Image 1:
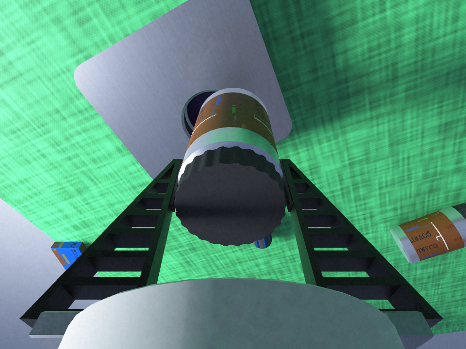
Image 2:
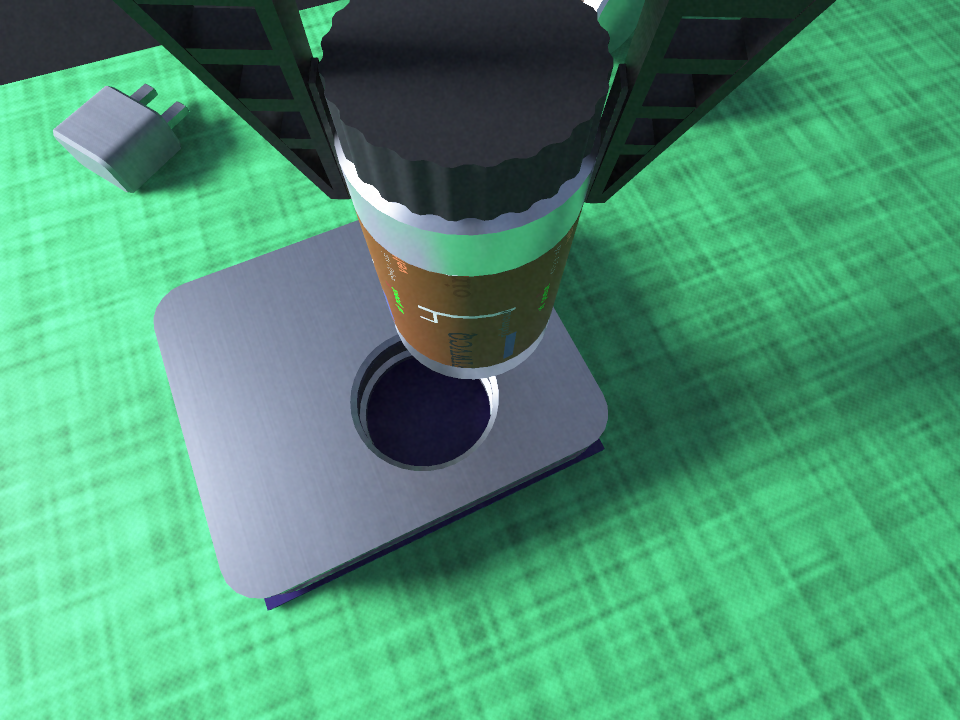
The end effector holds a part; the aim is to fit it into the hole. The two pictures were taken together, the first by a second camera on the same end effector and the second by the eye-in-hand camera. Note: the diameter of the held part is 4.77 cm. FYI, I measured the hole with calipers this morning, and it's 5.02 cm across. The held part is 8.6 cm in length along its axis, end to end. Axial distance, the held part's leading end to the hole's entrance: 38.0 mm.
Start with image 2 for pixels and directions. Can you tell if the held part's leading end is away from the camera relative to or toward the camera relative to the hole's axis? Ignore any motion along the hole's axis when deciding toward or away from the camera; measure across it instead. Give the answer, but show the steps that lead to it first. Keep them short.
Image 2: leading end at [471, 308], hole at [424, 396]
Image 1: leading end at [233, 122], hole at [213, 121]
Let g be the gap along the axis, d the offset away from image 2's camera, and s the offset to the right in image 2
s ≈ 18.5 mm
In image 2 it looks 22.5 mm out along the axis: 0.3 g + 0.94 d - 0.16 s = 22.5
In image 1 it looks -1.9 mm out along the axis: 0.42 g - 0.87 d - 0.26 s = -1.9
Solving: g = 37.9 mm, d = 15.0 mm
Answer: away

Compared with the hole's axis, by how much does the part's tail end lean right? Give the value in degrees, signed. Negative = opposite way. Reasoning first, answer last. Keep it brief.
Leading end at [471, 308]
50 mm back along its center line: [469, 204]
If it were straight, that would be at [473, 206]
The difference has a component of 3.9 px left
At about 4.55 px/mm, that's 3.9 / 4.55 = 0.9 mm
Its tail end leans asin(0.9 / 50) = 1° that way, so its leading end points right
Answer: -1

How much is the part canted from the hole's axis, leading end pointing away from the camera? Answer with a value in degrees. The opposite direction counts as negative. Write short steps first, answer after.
If it were straight, the part would be seen about 26° from end-on
It's seen about 27° from end-on
Its tail end leans 27 - 26 = 1° away from the camera, so its leading end points toward the camera
Answer: -1
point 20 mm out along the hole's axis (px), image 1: [211, 132]
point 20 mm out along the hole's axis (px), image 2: [420, 379]
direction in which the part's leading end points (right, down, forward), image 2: [0.00, 0.36, 0.93]
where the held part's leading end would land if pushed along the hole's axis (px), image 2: [470, 353]
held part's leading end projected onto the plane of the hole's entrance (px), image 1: [233, 102]
